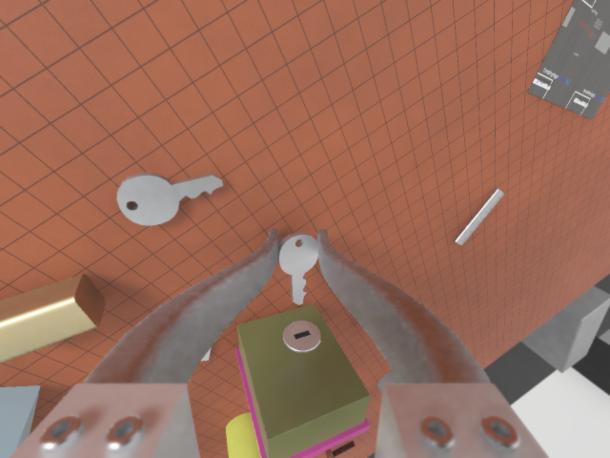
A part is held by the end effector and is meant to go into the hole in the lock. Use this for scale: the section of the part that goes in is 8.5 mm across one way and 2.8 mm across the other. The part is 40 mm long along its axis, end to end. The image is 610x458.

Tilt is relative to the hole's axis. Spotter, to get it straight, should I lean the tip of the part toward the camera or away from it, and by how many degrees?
Away from the camera, 8°
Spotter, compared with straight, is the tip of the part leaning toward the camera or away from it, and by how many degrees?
Toward the camera, 8°
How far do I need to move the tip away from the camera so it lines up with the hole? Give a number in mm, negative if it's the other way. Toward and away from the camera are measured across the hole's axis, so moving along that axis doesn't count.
-3.4
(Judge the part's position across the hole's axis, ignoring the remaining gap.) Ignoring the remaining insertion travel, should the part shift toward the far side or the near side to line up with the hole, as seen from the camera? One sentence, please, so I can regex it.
It should shift toward the near side.
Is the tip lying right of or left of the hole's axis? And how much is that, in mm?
left, 2.2 mm
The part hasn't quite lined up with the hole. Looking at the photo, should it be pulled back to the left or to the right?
It should be pulled back to the right.
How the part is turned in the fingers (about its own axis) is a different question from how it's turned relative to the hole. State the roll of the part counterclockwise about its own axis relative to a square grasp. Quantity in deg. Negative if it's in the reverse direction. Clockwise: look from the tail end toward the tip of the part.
25
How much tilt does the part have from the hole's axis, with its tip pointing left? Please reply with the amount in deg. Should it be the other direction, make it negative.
-3
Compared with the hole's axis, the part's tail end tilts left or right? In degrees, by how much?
left, 3°
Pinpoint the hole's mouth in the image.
(302, 334)
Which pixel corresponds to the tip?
(299, 303)
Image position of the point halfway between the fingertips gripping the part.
(298, 239)
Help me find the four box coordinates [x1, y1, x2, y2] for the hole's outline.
[293, 330, 310, 339]
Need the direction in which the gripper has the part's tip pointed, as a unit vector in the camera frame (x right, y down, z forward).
[0.02, 0.93, 0.38]
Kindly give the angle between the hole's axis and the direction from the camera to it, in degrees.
40°
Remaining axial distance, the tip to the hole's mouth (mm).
20.7 mm
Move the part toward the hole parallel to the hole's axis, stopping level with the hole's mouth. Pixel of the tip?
(298, 329)
